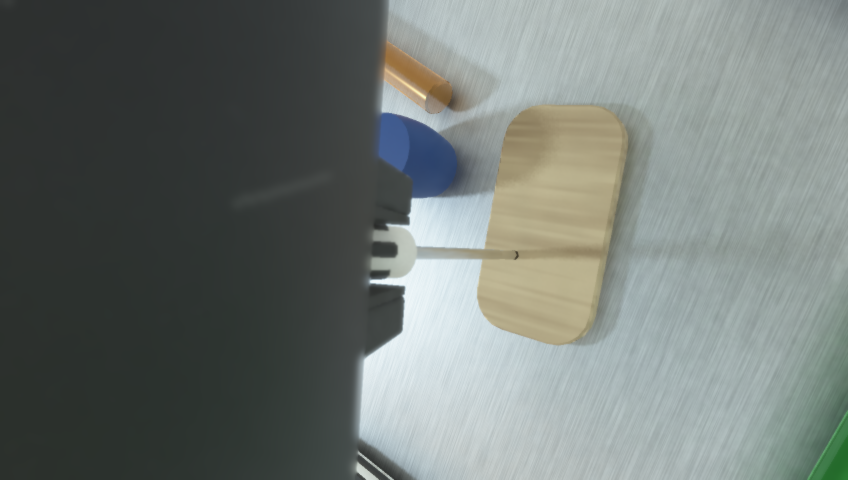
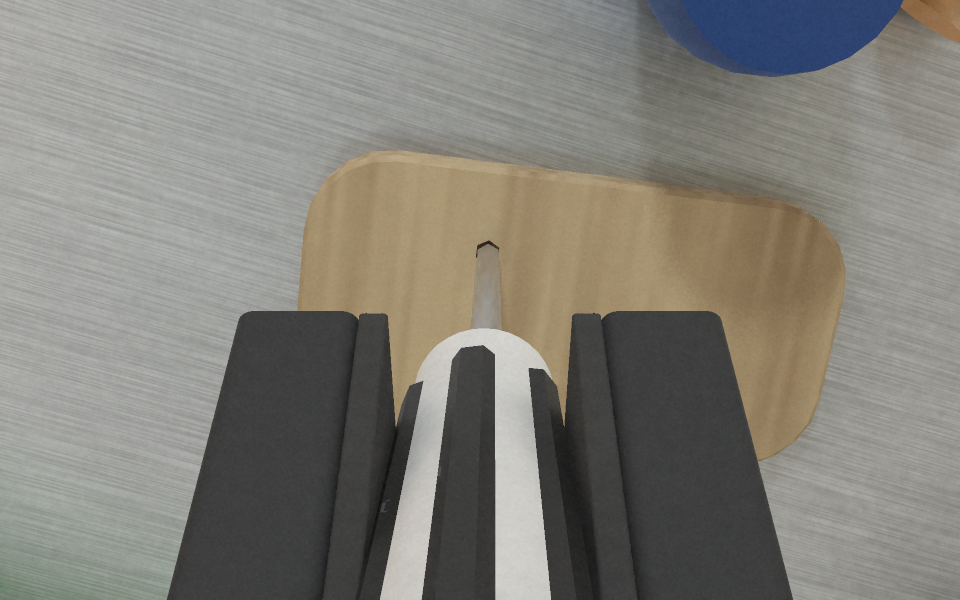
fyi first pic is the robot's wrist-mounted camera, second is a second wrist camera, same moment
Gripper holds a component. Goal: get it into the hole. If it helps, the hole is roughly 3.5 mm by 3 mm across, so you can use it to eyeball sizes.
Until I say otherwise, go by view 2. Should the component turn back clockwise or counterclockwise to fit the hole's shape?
clockwise
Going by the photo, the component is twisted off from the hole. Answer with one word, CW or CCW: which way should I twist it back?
CW
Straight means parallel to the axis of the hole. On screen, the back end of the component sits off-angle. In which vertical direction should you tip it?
Down
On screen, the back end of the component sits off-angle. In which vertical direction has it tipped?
Up
